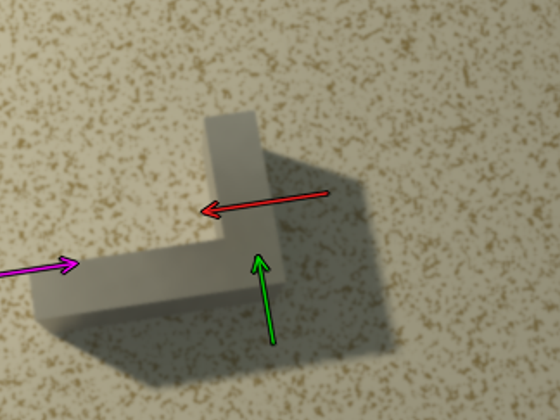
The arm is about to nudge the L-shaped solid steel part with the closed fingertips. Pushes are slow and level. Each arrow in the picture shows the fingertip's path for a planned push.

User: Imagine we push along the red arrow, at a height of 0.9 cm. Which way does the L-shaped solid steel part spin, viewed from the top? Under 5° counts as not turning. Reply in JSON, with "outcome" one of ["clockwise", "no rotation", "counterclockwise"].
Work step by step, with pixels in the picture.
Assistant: The push goes from (327, 193) to (203, 211).
In the picture, it goes mostly left.
The center of mass is at (185, 251).
The push's line passes above the center of mass.
Pushing left, above the center of mass, turns it counterclockwise.
Answer: {"outcome": "counterclockwise"}
